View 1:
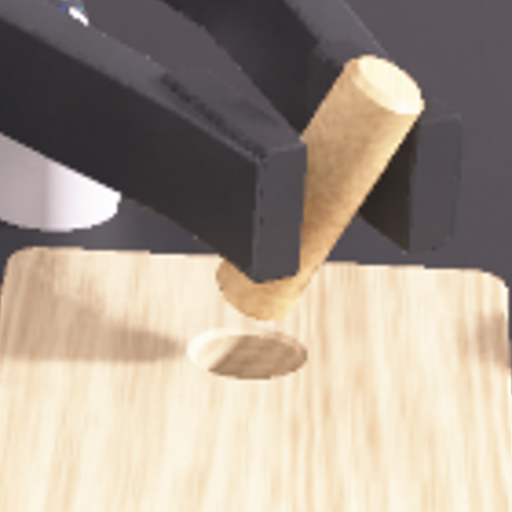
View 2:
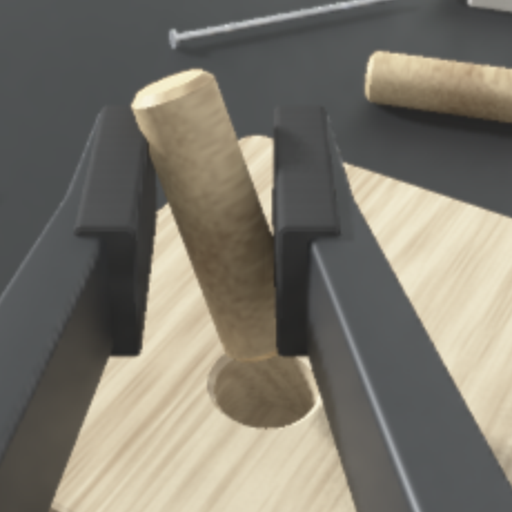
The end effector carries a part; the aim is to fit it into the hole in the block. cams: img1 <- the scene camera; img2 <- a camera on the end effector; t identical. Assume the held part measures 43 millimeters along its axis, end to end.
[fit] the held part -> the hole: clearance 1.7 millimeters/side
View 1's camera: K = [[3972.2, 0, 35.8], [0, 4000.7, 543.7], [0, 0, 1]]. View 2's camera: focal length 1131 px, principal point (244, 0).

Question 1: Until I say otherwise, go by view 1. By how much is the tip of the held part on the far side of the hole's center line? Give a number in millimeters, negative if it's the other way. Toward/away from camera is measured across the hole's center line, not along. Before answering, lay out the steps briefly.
View 1: bottom at (248, 298), hole at (247, 352)
View 2: bottom at (266, 343), hole at (266, 383)
Let g be the gap along the axis, d the offset away from view 1's camera, and s the offset to the right in view 1
s ≈ -0.4 mm
In view 1 it looks 8.1 mm out along the axis: 0.9 g + 0.44 d = 8.1
In view 2 it looks 5.7 mm out along the axis: 0.71 g - 0.61 d + 0.35 s = 5.7
Solving: g = 8.7 mm, d = 0.6 mm
Answer: 0.6
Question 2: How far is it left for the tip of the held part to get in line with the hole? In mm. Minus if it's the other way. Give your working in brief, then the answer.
Bottom at (248, 298), hole at (247, 352)
Gap along the axis ≈ 8.7 mm
Pushed straight in, it lands at (245, 350)
Its miss has a component of 2.5 px left
Scale that way ≈ 6.52 px/mm
Offset = 2.5 / 6.52 = 0.4 mm
Answer: -0.4
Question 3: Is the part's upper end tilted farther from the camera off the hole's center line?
no
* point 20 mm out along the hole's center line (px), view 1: (254, 232)
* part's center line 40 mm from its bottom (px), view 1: (380, 94)
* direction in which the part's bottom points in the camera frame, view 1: [-0.46, 0.72, 0.53]
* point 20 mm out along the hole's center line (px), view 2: (267, 281)
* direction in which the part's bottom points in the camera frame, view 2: [0.34, 0.93, 0.12]
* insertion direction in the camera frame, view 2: [0.00, 0.90, 0.44]
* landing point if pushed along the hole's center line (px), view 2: (266, 386)
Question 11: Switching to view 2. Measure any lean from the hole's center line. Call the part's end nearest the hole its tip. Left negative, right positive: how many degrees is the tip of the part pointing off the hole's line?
20°
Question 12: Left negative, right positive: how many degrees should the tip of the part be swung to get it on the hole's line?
-20°
